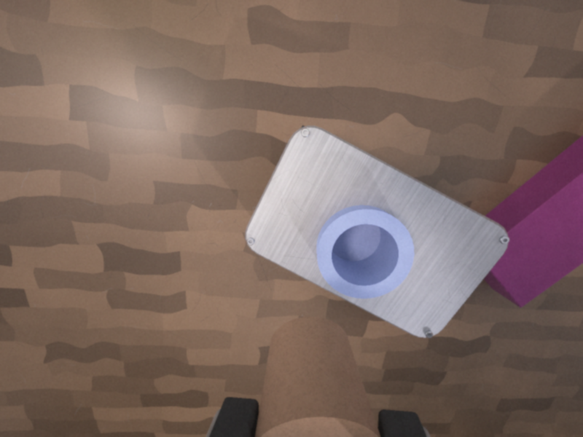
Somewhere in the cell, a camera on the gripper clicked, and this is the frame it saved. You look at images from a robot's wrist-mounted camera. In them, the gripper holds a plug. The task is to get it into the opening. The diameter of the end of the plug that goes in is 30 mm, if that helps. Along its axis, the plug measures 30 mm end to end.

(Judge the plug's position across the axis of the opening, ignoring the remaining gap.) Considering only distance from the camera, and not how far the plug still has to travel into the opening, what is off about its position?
It is too far from the camera

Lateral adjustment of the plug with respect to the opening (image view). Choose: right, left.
Right

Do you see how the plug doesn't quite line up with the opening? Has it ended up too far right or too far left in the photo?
It's ended up too far left.

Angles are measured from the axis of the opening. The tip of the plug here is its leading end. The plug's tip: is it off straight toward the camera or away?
Toward, by 11°.

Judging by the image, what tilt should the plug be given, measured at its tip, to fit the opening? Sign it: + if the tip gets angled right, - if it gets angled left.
2°
